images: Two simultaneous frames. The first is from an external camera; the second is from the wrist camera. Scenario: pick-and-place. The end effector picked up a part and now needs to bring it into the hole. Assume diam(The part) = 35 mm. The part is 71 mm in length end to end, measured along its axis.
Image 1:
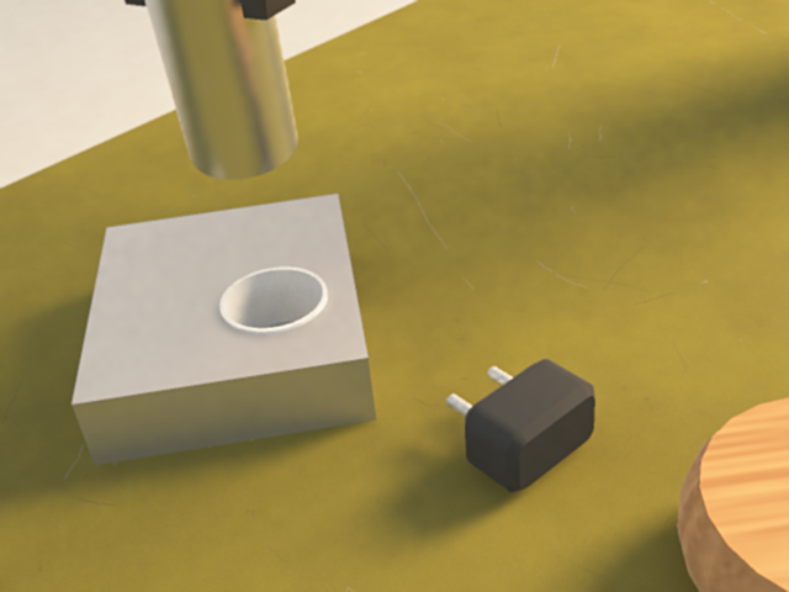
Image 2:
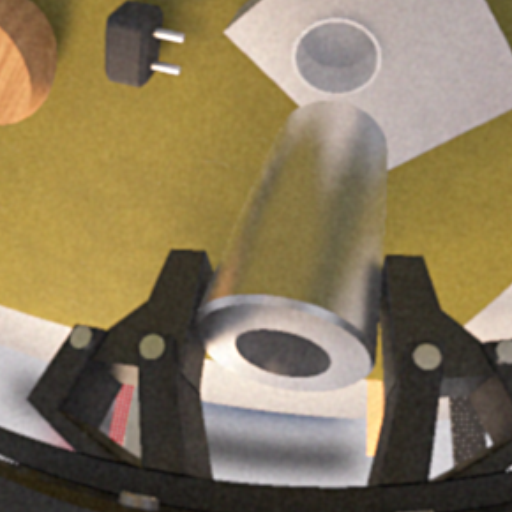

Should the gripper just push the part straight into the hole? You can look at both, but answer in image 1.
No. Swing the part's rear end 10 degrees farther from the camera, pivoting on its tip. Then push it straight in.
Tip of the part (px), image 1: [243, 144]
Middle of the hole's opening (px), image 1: [273, 297]
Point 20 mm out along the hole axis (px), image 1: [264, 250]
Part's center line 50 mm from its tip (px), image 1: [210, 3]
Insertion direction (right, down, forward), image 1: [0.09, 0.81, 0.58]
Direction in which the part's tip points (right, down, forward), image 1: [0.07, 0.69, 0.72]
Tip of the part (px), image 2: [331, 151]
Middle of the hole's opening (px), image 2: [336, 59]
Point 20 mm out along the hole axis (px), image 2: [335, 82]
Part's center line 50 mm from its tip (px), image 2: [301, 273]
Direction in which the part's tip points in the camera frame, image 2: [0.12, -0.65, 0.75]
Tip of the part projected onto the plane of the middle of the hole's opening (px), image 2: [336, 59]
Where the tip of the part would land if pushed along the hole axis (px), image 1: [273, 297]
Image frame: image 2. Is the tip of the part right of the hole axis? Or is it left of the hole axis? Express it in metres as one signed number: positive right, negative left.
-0.0001
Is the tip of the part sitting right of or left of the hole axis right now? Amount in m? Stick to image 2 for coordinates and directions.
Left, 0.0001 m
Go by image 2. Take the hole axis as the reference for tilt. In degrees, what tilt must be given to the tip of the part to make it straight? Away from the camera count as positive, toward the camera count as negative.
-8°
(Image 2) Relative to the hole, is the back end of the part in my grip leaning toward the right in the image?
No
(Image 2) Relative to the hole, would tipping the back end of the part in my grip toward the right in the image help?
Yes
